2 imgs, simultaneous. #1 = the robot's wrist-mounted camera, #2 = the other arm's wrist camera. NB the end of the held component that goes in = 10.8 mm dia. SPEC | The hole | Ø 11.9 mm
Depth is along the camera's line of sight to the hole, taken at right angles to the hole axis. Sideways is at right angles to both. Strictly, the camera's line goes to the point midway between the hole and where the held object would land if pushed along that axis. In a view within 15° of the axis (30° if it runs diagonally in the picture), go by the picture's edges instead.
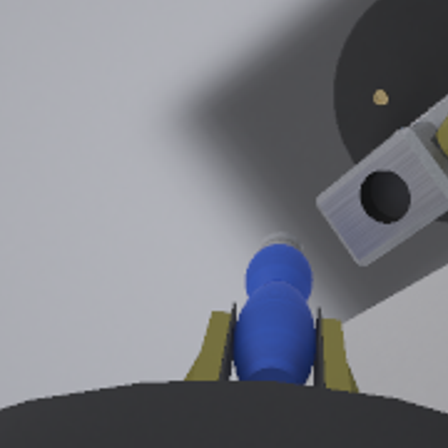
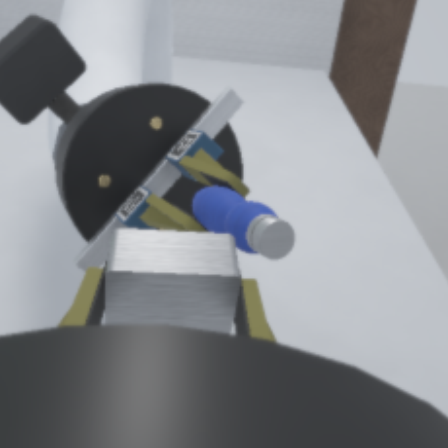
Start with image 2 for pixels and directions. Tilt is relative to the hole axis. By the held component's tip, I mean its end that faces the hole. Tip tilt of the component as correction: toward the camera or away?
As correction, the tip should be tilted 22.1° away from the camera.
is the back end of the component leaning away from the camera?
yes
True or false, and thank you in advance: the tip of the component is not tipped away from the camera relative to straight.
True
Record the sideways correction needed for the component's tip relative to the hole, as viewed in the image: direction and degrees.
Left, 21.2°
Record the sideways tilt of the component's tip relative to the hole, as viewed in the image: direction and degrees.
Right, 21.2°
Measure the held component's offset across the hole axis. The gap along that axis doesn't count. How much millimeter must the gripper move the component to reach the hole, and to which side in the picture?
28.8 mm to the left
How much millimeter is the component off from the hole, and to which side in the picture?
28.8 mm to the right
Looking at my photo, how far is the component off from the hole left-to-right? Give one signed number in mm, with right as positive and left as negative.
+28.8 mm
